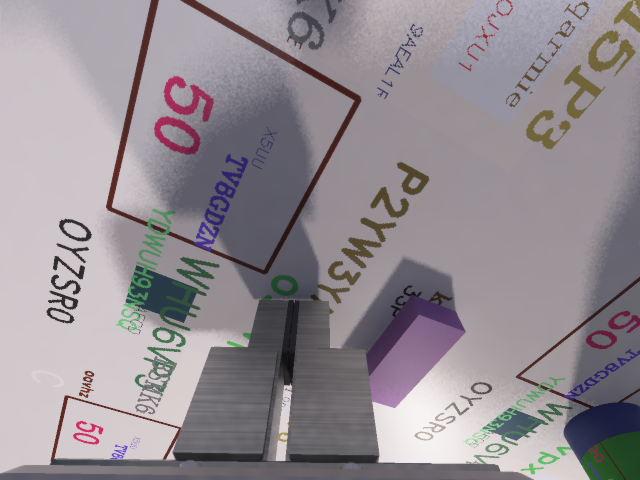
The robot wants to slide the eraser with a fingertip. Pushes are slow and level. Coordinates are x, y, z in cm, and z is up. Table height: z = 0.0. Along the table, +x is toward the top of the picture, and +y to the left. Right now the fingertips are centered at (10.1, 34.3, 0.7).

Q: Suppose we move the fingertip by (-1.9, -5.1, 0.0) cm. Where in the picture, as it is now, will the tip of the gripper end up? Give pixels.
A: (416, 351)

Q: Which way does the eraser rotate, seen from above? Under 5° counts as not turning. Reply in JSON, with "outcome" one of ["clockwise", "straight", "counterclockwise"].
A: {"outcome": "clockwise"}
